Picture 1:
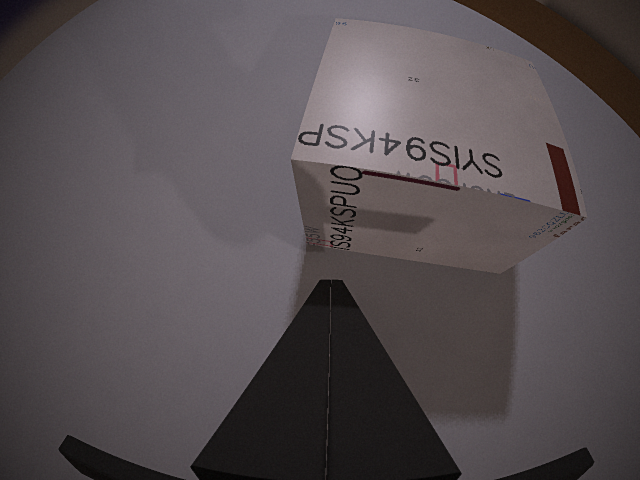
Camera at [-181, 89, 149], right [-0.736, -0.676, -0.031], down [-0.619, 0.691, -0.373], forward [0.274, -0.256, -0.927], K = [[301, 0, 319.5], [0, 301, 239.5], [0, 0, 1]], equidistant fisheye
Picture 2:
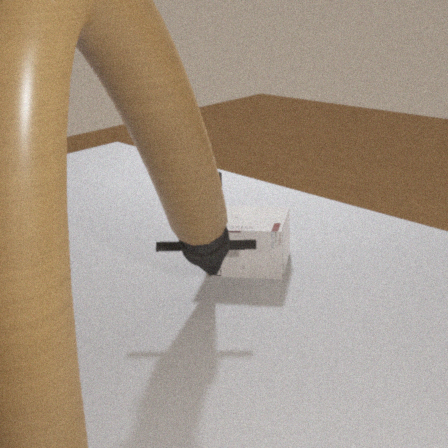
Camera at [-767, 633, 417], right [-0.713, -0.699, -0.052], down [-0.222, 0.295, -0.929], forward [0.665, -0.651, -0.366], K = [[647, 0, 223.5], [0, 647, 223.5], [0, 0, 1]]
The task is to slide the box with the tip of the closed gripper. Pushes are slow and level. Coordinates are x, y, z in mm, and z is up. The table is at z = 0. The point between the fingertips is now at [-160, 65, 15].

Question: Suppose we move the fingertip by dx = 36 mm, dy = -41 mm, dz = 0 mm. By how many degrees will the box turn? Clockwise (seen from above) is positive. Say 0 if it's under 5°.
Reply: 20
